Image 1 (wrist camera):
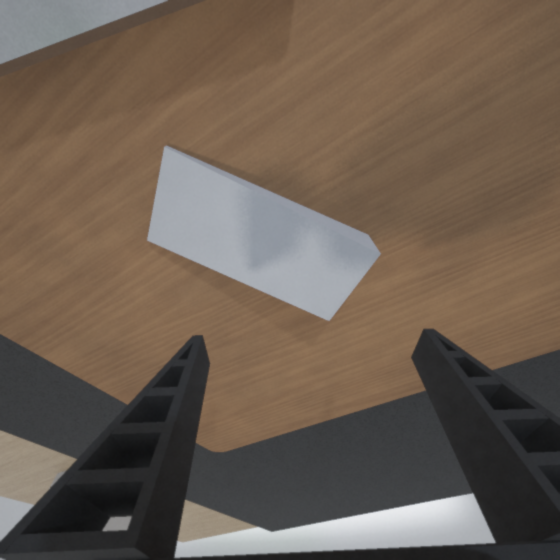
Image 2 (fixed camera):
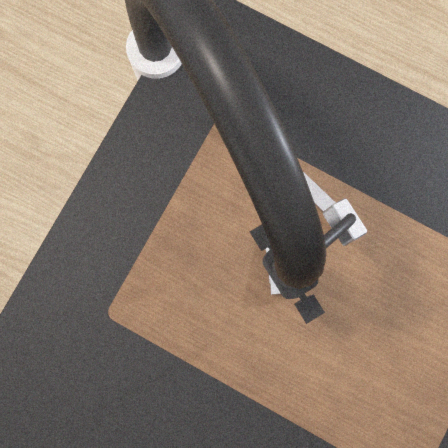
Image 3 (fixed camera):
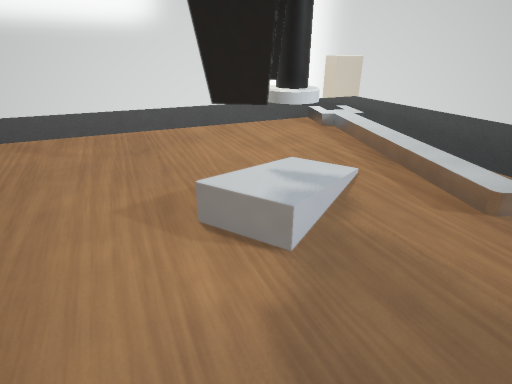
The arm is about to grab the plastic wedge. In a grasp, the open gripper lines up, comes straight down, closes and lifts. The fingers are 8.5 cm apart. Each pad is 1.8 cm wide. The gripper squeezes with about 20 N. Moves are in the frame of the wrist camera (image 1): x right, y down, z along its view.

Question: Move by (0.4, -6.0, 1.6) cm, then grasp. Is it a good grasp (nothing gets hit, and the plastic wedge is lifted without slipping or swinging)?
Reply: No.

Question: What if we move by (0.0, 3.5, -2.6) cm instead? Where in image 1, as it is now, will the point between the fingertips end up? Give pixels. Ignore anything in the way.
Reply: (323, 482)

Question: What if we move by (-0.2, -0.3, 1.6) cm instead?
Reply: (303, 331)
